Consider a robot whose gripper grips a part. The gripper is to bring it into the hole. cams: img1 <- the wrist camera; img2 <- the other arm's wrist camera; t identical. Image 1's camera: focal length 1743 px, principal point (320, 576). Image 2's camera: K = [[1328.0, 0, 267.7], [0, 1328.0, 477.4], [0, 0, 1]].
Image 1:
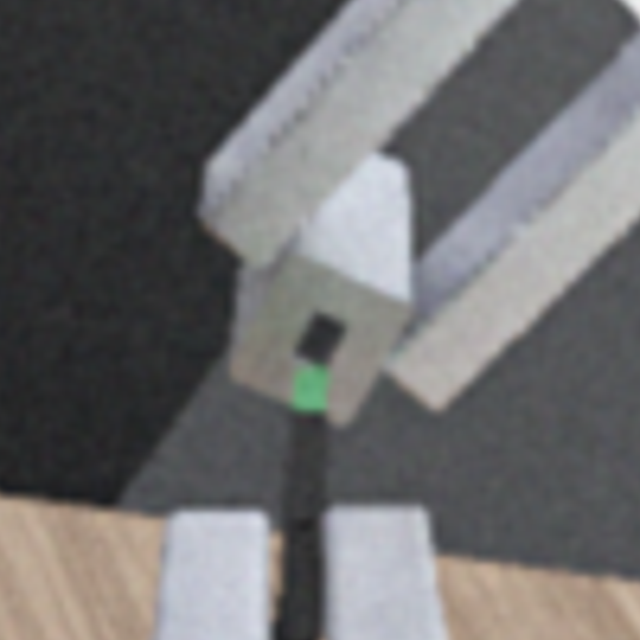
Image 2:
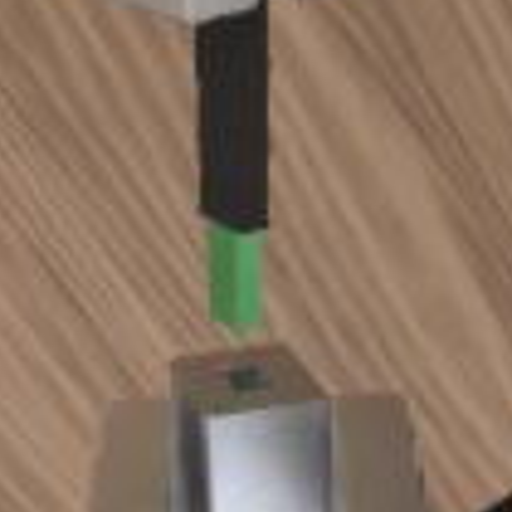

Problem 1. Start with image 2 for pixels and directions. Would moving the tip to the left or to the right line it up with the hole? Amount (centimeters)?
right, 0.1 cm
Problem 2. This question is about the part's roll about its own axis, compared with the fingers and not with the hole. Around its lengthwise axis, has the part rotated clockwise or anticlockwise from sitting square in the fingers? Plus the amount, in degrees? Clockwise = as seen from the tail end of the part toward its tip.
Unclear from this view: somewhere between 35 degrees clockwise and 3 degrees clockwise. I'd look again from closer, or from another side.
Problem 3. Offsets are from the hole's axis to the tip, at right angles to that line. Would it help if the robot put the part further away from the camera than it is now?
No
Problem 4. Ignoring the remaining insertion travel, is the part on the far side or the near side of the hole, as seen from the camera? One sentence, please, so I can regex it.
It is on the far side.
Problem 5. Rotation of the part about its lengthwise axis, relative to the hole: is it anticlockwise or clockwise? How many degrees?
Hard to tell from this view: probably between 4 degrees anticlockwise and 36 degrees anticlockwise. A closer look or another angle would help.
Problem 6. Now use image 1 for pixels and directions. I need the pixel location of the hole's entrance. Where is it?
(320, 341)
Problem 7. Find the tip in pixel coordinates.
(309, 390)
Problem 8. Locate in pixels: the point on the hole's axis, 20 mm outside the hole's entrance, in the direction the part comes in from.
(316, 418)
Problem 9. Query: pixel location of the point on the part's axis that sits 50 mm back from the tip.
(298, 602)
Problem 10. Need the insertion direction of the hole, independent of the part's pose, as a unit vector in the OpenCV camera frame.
[0.02, -0.59, 0.81]
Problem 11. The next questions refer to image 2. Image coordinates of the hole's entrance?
(246, 378)
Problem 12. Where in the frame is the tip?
(235, 321)
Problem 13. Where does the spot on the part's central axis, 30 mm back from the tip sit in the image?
(232, 111)
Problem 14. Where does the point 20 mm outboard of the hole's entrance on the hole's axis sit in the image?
(240, 244)
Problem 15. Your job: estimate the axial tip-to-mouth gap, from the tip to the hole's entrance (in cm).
0.7 cm
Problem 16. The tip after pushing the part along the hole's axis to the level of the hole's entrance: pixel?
(237, 368)
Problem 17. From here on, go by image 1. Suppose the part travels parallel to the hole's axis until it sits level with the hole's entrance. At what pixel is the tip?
(311, 362)
